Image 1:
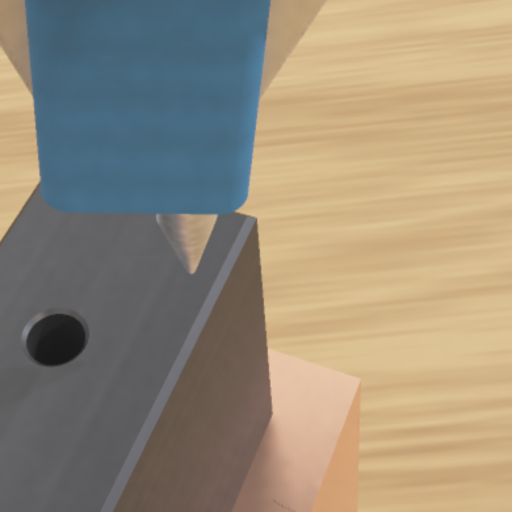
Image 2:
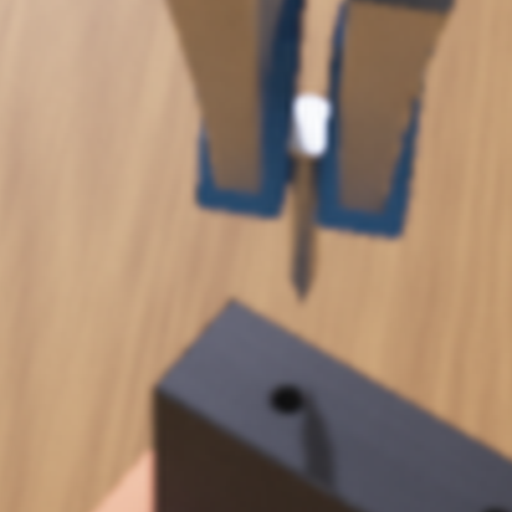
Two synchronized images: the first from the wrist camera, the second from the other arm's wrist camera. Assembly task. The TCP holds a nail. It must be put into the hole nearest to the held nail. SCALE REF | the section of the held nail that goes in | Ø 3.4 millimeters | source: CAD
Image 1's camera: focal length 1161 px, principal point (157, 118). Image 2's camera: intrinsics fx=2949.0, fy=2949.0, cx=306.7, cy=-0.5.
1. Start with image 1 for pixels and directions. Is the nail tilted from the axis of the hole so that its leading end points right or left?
Left
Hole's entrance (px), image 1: (55, 336)
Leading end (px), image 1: (191, 270)
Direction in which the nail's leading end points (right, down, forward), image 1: [0.07, 0.70, 0.71]
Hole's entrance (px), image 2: (287, 398)
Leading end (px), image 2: (302, 302)
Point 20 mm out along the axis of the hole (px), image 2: (293, 290)
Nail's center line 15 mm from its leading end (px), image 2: (305, 214)
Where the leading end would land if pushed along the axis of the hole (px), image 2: (300, 334)
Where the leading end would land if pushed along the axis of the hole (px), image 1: (199, 326)
